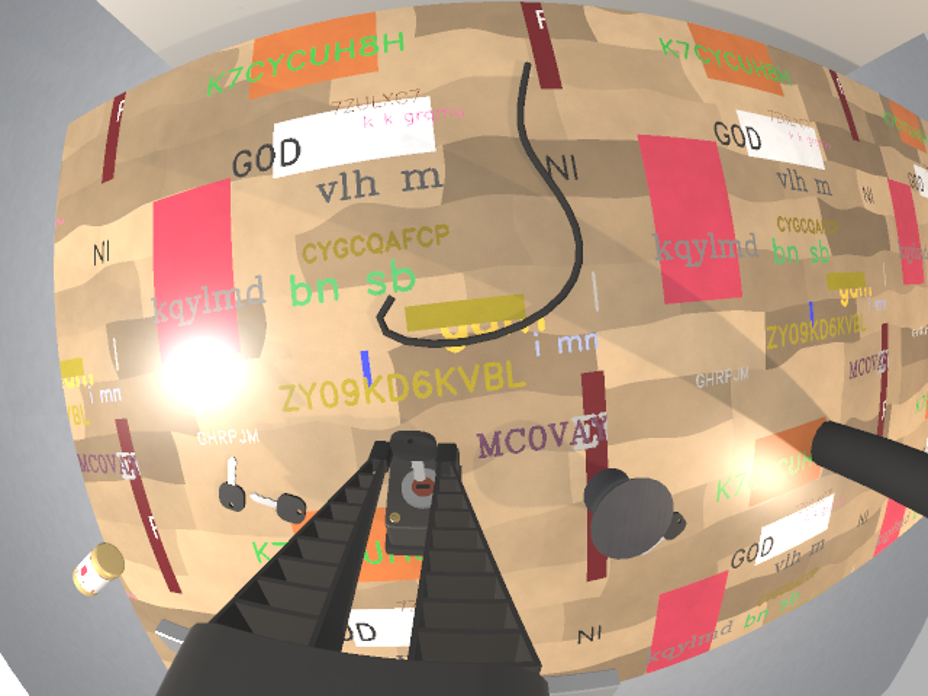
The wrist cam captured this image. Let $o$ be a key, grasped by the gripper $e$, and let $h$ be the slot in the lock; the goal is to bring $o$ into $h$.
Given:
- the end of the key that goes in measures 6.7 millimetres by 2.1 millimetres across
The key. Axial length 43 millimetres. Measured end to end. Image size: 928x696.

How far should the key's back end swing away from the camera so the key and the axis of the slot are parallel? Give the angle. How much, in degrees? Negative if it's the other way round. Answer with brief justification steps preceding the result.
Leading end at (419, 479)
30 mm back along its center line: (414, 448)
If it were straight, that would be at (417, 449)
The difference has a component of 0.5 px away from the camera
At about 1.75 px/mm, that's 0.5 / 1.75 = 0.3 mm
Its back end leans asin(0.3 / 30) = 1° that way, so its leading end points toward the camera
So: -1
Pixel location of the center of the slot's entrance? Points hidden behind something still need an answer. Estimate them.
(423, 486)
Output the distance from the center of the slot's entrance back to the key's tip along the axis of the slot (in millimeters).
5.9 mm
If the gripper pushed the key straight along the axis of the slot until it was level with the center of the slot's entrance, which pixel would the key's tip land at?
(420, 485)
